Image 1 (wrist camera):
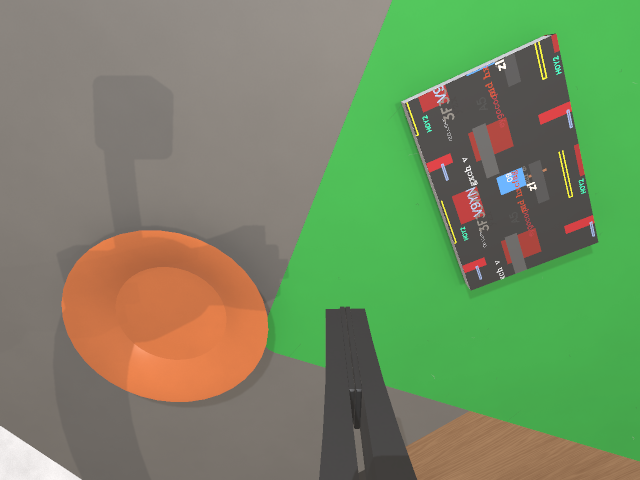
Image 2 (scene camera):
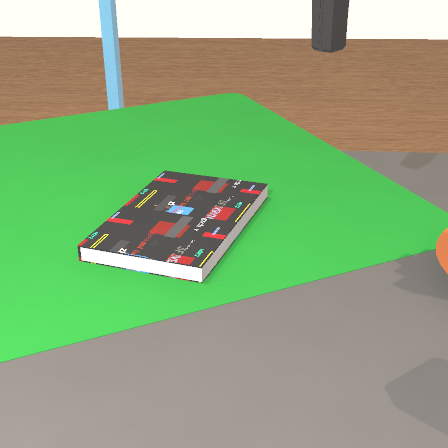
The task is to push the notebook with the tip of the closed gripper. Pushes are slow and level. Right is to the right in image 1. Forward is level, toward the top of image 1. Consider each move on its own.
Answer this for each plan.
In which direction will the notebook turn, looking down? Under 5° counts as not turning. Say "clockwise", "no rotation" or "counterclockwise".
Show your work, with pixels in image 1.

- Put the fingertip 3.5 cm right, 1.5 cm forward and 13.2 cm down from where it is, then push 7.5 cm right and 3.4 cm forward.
Center of mass: (504, 175)
Path: (387, 180) to (516, 124)
Looking along the push, its line passes 2.8 cm left of the center of mass.
Pushing on the left turns it clockwise.
Answer: clockwise

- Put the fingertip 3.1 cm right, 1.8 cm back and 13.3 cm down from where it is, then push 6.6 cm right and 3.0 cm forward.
Center of mass: (504, 175)
Path: (377, 229) to (483, 184)
The line of the push goes through the center of mass.
That leaves almost no lever to turn it.
Answer: no rotation

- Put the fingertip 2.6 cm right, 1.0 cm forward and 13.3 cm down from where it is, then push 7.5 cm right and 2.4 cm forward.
Center of mass: (504, 175)
Path: (371, 187) to (496, 150)
Looking along the push, its line passes 1.8 cm left of the center of mass.
Pushing on the left turns it clockwise.
Answer: clockwise

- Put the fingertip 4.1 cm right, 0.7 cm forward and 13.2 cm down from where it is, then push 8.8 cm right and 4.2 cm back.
Center of mass: (504, 175)
Path: (395, 191) to (520, 251)
Looking along the push, its line passes 3.9 cm right of the center of mass.
Pushing on the right turns it counterclockwise.
Answer: counterclockwise

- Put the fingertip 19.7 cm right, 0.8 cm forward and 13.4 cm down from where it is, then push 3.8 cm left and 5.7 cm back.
Center of mass: (504, 175)
Path: (637, 188) to (559, 268)
Looking along the push, its line passes 7.8 cm left of the center of mass.
Pushing on the left turns it clockwise.
Answer: clockwise
